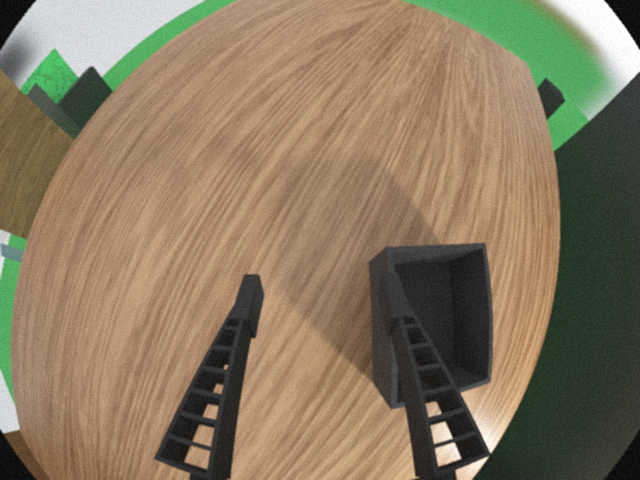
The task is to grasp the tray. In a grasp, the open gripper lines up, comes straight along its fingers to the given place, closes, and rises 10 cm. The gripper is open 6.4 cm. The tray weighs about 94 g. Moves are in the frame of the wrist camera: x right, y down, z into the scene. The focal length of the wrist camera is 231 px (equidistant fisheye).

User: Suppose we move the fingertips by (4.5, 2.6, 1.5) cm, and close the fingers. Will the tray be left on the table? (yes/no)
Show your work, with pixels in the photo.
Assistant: Open fingertips: (342, 321) and (435, 313)
Their height above the table: 5.0 cm
Way in: clear.
The fingers overlap it by 2.0 cm from their tips.
Width at the pads: 0.3 cm
Once gripped, the pads press on it head-on.
Weight: about 94 g
Center of mass: (427, 320)
The pads can hold that.
Answer: no
